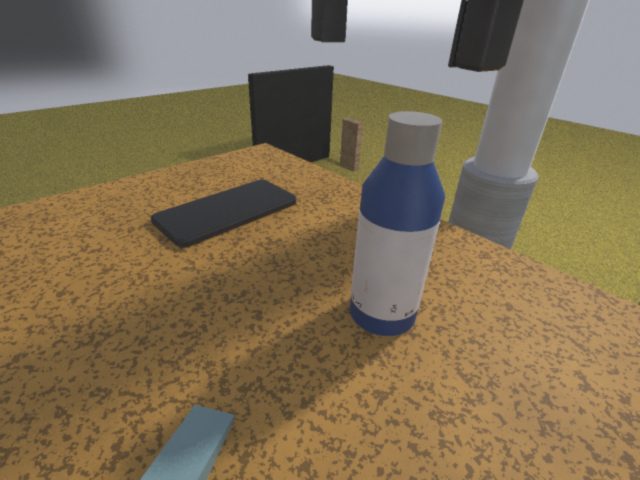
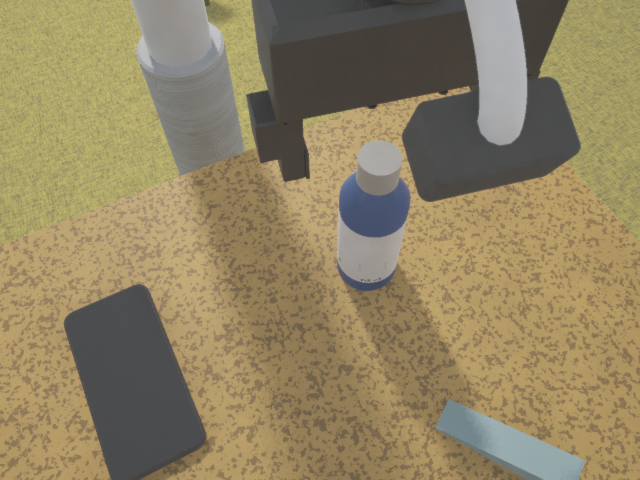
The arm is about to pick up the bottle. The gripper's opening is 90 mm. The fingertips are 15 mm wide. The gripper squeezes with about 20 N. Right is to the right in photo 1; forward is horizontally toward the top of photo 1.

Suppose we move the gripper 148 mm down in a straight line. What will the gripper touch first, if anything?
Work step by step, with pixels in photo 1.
Path of the gripper's tip: (386, 52) to (358, 290)
Height above the table: 172 mm to 24 mm
After 85 mm, the body of the gripper hits the bottle at (389, 119).
Answer: The bottle
